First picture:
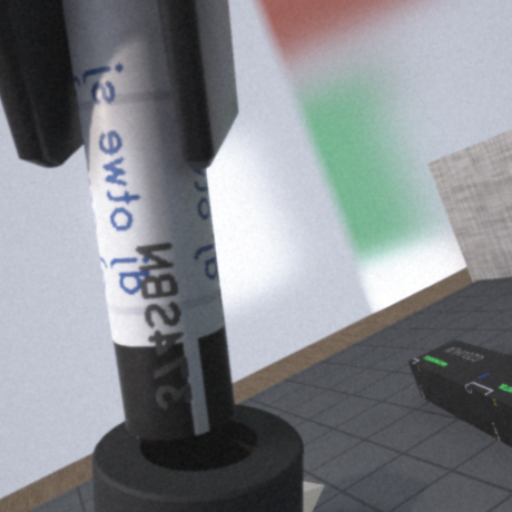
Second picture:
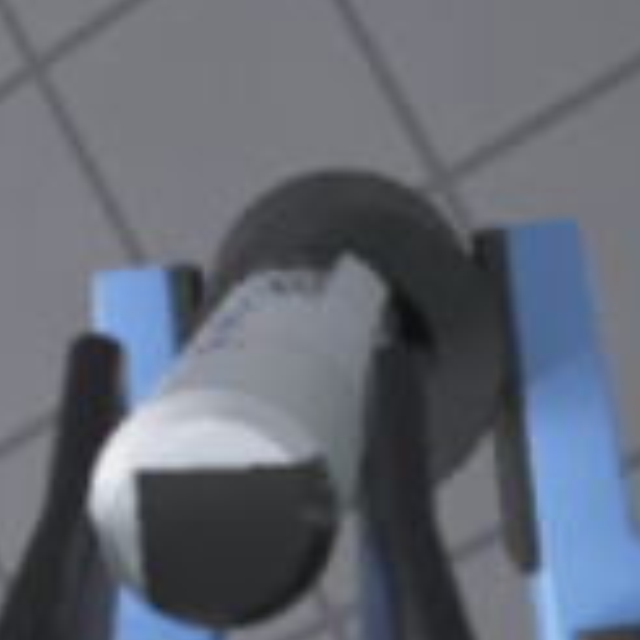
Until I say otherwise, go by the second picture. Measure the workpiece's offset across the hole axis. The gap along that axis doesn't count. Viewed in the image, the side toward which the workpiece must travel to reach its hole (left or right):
Right
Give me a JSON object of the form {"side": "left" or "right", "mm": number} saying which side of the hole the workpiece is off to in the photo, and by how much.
{"side": "left", "mm": 3}
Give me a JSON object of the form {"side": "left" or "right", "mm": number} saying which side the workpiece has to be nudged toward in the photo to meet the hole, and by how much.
{"side": "right", "mm": 3}
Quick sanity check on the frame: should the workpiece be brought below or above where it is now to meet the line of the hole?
Below
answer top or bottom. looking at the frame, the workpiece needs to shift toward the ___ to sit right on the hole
bottom
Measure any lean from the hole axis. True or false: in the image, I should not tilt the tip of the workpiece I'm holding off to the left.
False
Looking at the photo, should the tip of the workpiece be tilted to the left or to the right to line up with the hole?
To the left.
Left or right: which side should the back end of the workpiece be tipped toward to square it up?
Right
